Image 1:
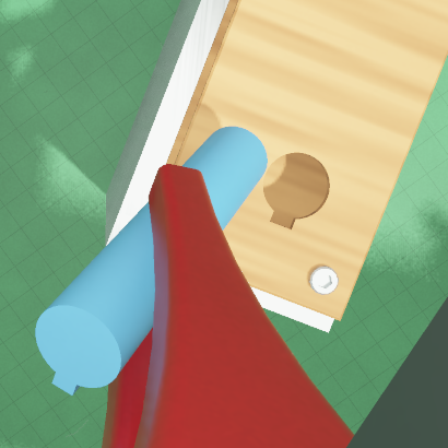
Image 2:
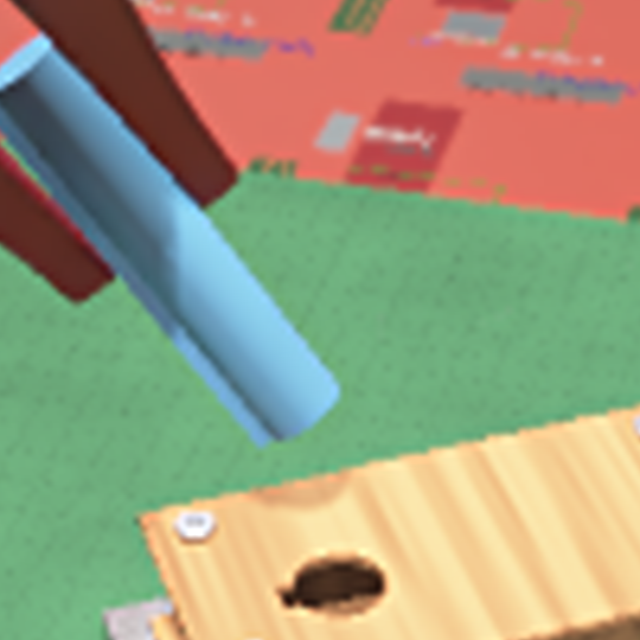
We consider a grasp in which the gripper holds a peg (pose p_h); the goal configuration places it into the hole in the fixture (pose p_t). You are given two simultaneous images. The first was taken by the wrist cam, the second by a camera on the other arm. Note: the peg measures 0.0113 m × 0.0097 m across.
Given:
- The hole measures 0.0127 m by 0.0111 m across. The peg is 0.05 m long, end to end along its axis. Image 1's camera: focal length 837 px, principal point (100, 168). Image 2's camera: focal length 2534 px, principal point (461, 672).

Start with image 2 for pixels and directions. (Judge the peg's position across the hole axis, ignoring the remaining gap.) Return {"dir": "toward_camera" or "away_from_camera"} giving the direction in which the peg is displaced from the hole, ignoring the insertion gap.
{"dir": "away_from_camera"}
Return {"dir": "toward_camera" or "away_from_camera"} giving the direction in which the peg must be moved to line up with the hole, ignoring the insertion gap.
{"dir": "toward_camera"}
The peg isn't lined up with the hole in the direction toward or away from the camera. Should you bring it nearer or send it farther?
Nearer
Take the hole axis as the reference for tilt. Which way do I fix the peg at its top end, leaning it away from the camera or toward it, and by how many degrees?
Toward the camera, 10°
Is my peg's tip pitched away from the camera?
No.
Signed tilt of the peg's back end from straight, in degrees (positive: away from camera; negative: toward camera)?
+10°
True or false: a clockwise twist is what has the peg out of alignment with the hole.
True
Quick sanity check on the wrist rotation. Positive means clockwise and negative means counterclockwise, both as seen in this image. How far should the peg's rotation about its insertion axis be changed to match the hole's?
-2°
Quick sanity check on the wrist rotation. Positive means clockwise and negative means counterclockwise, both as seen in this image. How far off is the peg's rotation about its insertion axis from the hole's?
2°
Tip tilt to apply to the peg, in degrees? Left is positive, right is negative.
+33°
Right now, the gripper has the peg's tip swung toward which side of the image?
Right
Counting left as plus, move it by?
-3.1 mm
